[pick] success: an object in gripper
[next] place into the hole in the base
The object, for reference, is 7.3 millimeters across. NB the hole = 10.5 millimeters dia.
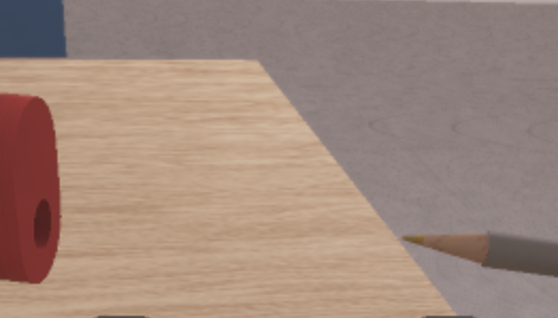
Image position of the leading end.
(401, 237)

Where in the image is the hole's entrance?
(42, 225)

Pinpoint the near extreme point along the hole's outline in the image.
(33, 224)

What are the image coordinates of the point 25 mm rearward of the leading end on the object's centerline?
(524, 254)

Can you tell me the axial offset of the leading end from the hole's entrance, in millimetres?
72.5 mm

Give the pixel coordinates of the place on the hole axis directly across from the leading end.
(400, 262)

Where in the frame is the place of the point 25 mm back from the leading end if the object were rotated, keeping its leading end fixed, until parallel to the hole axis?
(525, 250)

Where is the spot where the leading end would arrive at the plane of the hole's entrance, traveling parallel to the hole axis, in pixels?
(50, 201)

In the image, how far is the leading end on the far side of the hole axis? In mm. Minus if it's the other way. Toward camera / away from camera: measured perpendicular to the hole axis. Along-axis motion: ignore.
3.7

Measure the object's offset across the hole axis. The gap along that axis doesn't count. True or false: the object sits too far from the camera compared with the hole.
True

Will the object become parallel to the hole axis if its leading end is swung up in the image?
No

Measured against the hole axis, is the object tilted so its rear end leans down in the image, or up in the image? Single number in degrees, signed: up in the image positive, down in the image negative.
-2
